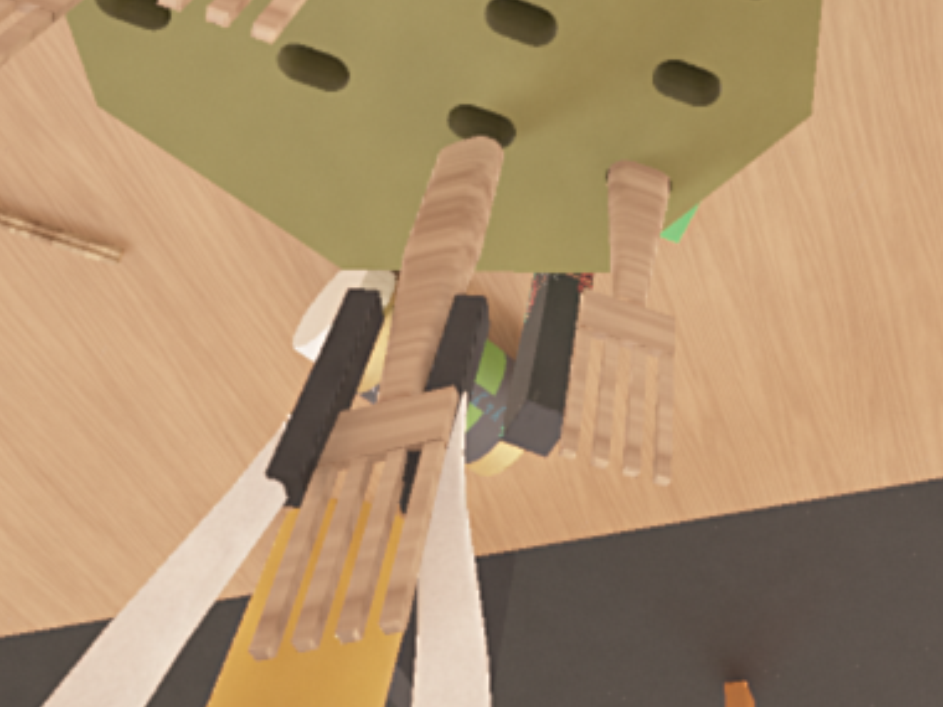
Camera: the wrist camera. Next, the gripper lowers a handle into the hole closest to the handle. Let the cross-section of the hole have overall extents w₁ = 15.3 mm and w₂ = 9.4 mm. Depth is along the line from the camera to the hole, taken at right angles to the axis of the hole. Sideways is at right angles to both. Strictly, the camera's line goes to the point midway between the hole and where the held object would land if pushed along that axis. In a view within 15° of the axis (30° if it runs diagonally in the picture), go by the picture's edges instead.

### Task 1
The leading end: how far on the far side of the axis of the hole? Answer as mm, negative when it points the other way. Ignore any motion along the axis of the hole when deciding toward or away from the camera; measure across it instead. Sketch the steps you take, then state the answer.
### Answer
Leading end at [473, 148], hole at [481, 126]
Gap along the axis ≈ 5.4 mm
Pushed straight in, it lands at [478, 134]
Its miss has a component of 8.5 px away from the camera
Scale that way ≈ 3.78 px/mm
Offset = 8.5 / 3.78 = 2.2 mm
Answer: 2.2
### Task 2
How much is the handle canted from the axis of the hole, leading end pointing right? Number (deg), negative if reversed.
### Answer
-1
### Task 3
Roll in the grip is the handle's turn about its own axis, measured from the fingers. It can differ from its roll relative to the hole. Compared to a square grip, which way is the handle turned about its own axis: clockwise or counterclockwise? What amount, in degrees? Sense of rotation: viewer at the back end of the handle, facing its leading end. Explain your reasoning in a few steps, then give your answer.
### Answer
Across its leading end, its midline runs from [455, 152] to [492, 143]
Square in the fingers, that would run from [454, 147] to [493, 148]
So it's rolled about 18° counterclockwise
Answer: Counterclockwise, 18 deg
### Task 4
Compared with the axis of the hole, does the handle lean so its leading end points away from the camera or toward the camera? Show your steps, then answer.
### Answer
If it were straight, the handle would be seen about 35° from end-on
It's seen about 31° from end-on
Its back end leans 35 - 31 = 4° toward the camera, so its leading end points away from the camera
Answer: Away
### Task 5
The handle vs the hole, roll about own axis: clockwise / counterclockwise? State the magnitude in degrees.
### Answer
Counterclockwise, 38 deg
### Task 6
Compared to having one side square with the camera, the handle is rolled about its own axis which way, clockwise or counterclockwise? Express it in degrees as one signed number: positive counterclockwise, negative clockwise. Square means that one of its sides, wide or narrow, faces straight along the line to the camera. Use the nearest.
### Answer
34
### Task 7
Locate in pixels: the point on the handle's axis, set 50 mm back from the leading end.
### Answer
[430, 293]
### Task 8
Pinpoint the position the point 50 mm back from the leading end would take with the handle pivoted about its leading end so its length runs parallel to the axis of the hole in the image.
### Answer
[419, 307]
